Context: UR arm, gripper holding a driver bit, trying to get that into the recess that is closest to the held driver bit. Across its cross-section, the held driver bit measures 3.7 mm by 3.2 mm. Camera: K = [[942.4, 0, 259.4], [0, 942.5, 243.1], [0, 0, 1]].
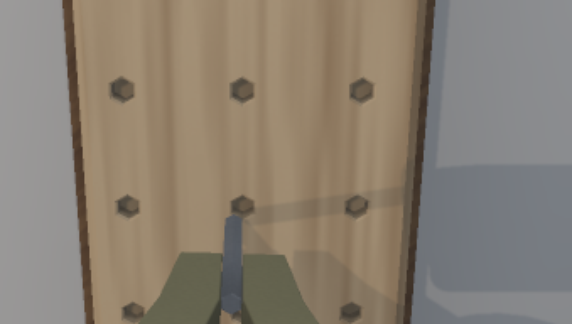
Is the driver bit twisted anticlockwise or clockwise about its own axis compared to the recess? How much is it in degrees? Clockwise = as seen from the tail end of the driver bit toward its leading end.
2 degrees clockwise
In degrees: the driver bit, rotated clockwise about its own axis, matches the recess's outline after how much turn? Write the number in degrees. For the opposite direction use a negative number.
-2
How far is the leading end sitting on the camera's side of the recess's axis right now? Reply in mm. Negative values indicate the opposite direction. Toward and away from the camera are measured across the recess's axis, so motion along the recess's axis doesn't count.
-2.3
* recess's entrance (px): (243, 208)
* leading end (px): (233, 223)
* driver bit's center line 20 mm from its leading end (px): (232, 266)
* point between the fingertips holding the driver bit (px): (231, 280)
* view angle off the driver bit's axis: 21 degrees
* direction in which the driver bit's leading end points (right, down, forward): [-0.01, -0.38, 0.92]
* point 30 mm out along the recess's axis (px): (242, 274)
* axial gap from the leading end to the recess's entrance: 1.9 mm
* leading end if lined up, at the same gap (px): (243, 211)
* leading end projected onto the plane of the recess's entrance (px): (233, 219)
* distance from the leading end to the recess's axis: 2.8 mm
